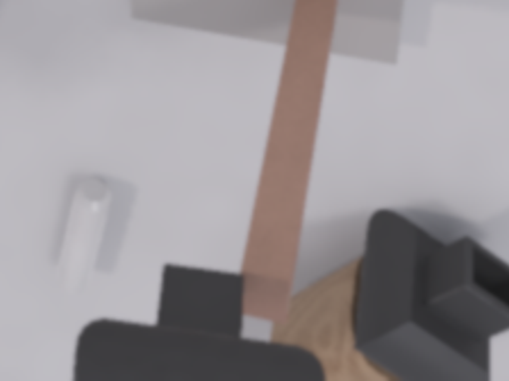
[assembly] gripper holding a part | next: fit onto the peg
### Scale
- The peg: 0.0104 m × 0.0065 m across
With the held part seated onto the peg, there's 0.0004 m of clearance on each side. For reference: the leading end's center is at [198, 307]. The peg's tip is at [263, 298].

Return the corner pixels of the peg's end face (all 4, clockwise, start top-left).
[240, 270], [288, 281], [286, 324], [239, 314]
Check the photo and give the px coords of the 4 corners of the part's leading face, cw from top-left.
[163, 260], [245, 272], [232, 352], [153, 341]
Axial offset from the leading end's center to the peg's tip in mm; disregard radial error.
3.3 mm
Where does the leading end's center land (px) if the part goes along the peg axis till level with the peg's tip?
[203, 284]
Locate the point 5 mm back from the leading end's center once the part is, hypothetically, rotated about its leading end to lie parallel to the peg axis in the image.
[189, 344]
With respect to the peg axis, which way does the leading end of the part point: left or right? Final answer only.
left
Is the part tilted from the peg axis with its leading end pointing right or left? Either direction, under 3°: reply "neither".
left
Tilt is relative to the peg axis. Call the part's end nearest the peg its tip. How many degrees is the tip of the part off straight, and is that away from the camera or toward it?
13°, away from the camera
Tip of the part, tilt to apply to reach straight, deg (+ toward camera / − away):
13°
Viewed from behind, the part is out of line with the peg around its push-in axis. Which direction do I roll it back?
Counterclockwise
